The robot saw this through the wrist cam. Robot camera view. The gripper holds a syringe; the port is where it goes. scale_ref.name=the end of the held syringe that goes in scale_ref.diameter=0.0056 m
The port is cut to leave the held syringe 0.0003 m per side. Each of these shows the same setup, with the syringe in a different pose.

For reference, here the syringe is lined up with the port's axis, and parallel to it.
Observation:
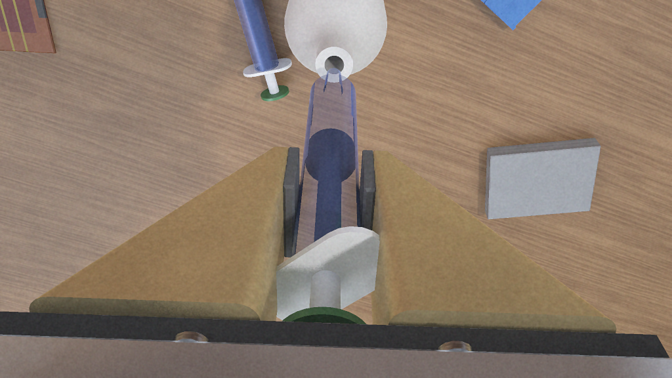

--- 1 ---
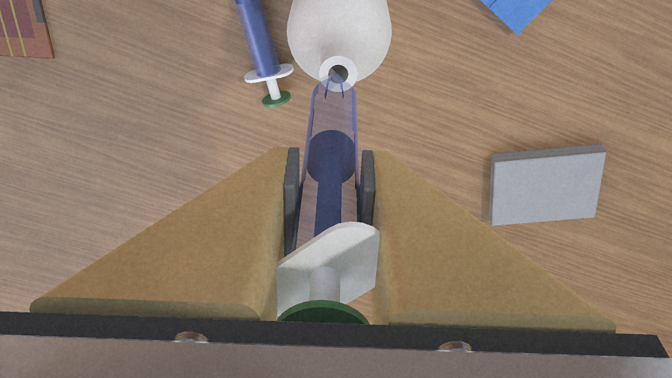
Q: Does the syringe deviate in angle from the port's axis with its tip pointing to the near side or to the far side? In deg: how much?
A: Far side, 2°
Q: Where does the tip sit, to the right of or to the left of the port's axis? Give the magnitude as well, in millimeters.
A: Left, 1.0 mm
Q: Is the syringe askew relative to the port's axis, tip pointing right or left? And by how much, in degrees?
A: 0°
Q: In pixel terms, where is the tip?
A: (334, 80)

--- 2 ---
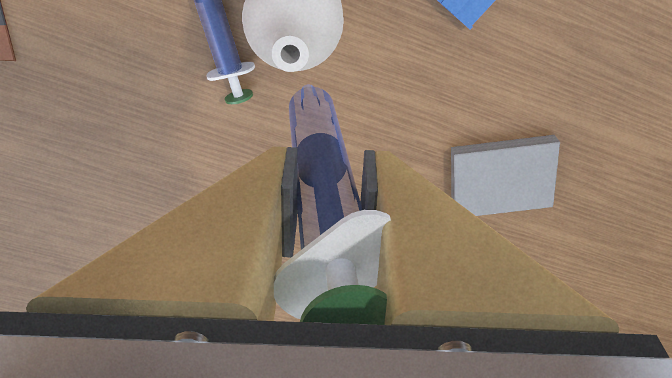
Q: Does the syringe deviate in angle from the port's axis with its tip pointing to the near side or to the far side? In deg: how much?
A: Far side, 3°
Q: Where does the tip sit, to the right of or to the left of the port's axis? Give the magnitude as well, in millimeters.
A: Right, 6.2 mm
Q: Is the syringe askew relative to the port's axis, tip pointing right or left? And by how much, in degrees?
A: Left, 4°
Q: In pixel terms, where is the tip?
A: (308, 91)

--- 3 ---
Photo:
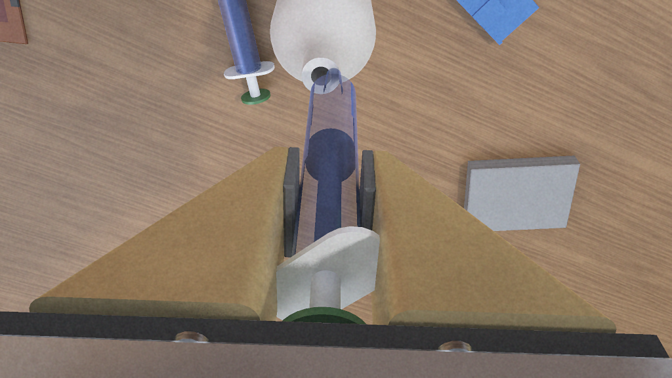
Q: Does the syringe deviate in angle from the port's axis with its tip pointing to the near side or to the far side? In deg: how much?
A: 0°
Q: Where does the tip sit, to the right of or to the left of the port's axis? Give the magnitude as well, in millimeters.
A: Right, 3.9 mm
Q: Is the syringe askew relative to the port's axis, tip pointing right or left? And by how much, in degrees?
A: Right, 1°
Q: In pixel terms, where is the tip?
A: (333, 74)

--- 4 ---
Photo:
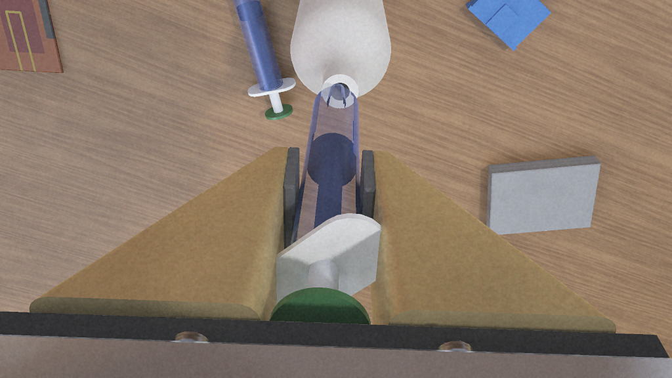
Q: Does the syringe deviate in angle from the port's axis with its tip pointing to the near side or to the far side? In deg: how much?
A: Far side, 4°
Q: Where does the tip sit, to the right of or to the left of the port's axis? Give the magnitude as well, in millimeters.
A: Left, 0.9 mm
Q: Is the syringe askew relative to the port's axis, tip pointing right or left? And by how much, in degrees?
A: Right, 1°
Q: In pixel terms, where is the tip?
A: (337, 90)

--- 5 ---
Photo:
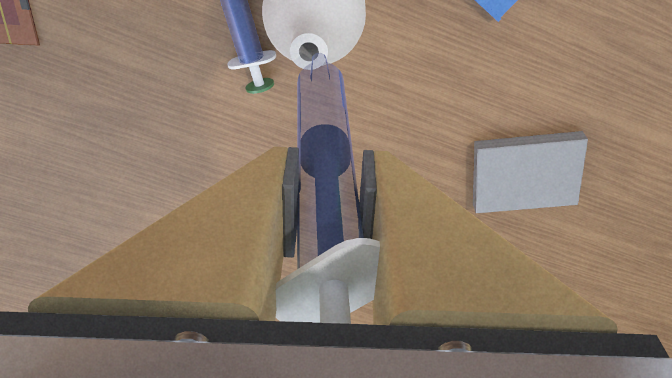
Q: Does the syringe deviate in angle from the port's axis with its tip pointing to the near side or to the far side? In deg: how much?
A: Near side, 4°
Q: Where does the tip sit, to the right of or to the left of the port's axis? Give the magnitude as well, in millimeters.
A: Right, 3.4 mm
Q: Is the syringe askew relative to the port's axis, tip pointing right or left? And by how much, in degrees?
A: Left, 4°
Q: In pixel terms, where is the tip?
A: (319, 59)

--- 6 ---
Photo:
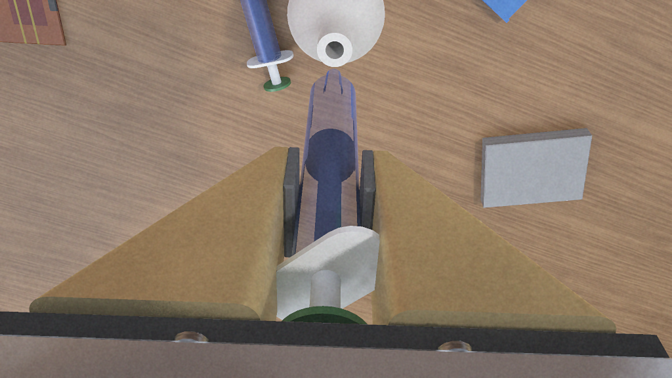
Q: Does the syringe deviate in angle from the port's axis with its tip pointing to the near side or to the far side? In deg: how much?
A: 0°
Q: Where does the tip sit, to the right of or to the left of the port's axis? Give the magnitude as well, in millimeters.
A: 0.0 mm
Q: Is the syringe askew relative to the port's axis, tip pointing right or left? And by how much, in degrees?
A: 0°
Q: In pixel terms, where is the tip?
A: (333, 75)

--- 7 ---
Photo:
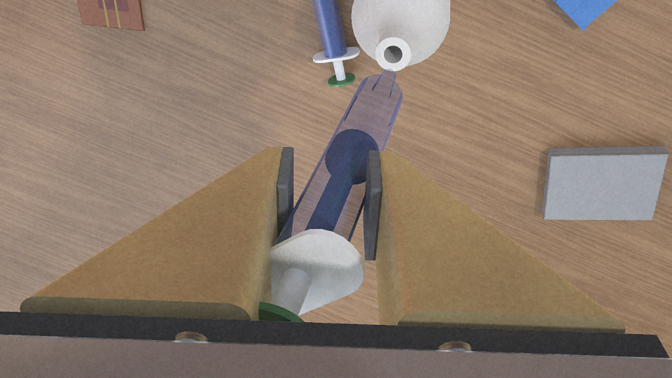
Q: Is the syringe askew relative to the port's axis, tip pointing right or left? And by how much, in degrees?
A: Right, 6°
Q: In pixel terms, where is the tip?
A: (388, 75)
